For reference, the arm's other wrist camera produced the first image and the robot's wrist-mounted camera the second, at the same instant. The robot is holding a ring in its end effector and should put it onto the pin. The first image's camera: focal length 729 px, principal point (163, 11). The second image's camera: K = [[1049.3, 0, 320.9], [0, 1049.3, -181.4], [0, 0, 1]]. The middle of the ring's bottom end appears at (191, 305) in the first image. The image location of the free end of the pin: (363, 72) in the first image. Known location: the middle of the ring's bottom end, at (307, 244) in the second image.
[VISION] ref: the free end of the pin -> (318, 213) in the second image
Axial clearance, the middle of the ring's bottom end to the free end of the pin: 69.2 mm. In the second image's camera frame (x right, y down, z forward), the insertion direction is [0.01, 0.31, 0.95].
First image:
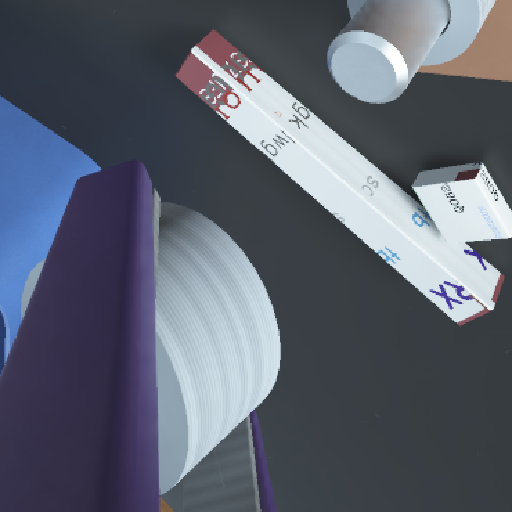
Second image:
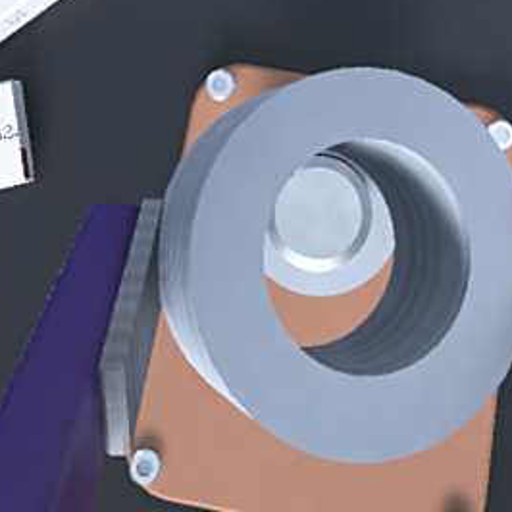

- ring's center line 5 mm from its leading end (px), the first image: (169, 321)
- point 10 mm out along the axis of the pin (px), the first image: (344, 96)
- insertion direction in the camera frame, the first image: [0.57, -0.46, 0.69]
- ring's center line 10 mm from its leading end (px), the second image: (336, 248)
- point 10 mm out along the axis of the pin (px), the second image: (317, 216)
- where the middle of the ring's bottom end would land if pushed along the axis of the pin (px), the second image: (317, 213)
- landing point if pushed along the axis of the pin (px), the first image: (363, 72)
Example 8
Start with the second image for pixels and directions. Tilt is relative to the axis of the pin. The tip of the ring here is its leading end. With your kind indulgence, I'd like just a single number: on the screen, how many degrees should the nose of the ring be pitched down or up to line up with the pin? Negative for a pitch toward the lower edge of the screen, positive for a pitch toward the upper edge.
+2°
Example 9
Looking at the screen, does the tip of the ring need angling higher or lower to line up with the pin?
Higher
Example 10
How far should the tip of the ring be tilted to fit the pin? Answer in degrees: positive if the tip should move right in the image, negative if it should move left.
+18°
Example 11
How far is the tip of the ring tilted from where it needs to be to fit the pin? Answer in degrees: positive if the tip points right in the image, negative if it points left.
-18°
